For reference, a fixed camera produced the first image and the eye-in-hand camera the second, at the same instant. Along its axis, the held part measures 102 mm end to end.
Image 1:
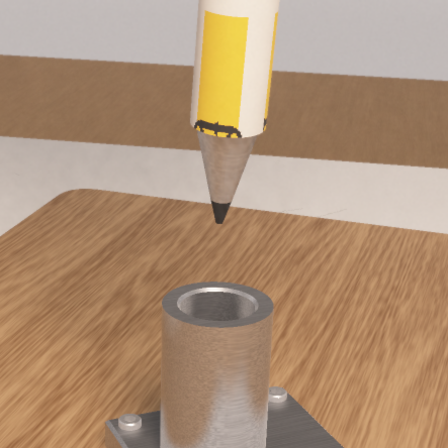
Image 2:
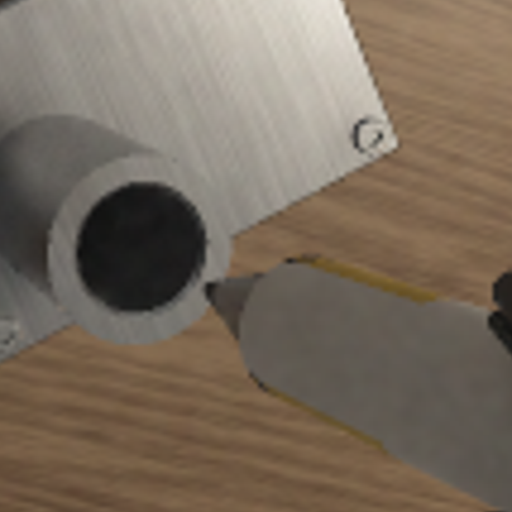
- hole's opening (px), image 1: (217, 303)
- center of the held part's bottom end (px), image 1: (219, 222)
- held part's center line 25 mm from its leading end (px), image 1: (227, 125)
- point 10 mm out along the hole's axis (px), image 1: (218, 267)
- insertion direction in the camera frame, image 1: [-0.01, 0.91, 0.41]
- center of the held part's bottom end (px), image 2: (208, 288)
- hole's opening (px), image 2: (141, 250)
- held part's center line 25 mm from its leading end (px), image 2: (303, 328)
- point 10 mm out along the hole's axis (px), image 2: (165, 266)
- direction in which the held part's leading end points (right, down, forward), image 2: [-0.36, -0.07, 0.93]
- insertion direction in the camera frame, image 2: [-0.27, -0.12, 0.95]
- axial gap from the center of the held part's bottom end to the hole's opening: 22.3 mm
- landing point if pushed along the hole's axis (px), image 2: (151, 251)
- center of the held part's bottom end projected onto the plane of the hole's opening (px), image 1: (216, 306)
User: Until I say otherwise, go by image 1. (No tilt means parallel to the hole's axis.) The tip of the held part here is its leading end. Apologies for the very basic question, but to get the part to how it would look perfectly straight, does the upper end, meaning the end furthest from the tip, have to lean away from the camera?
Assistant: Yes
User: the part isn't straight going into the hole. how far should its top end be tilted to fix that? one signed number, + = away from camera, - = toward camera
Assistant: +5°
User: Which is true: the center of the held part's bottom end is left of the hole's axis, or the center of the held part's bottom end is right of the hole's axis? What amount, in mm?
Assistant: 0.3 mm left
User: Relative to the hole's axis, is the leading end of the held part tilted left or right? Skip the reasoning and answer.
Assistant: left
